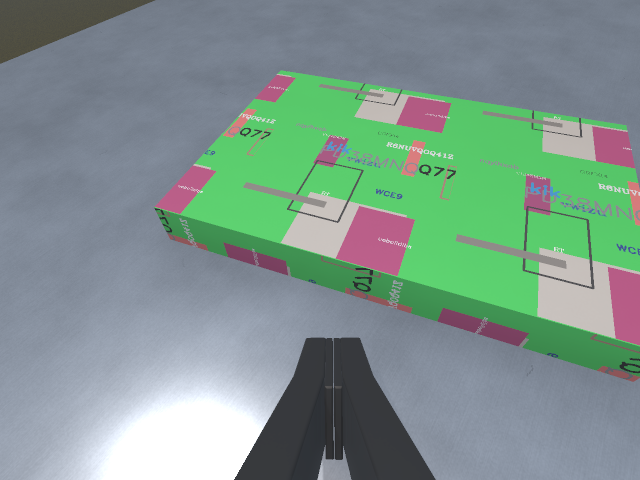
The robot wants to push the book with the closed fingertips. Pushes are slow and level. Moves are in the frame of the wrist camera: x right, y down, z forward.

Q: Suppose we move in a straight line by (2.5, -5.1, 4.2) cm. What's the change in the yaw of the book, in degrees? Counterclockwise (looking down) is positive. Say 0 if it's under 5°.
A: 0

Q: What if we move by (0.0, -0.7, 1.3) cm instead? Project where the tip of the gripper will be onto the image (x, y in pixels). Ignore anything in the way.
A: (331, 339)

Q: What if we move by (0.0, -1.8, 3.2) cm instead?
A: (330, 302)
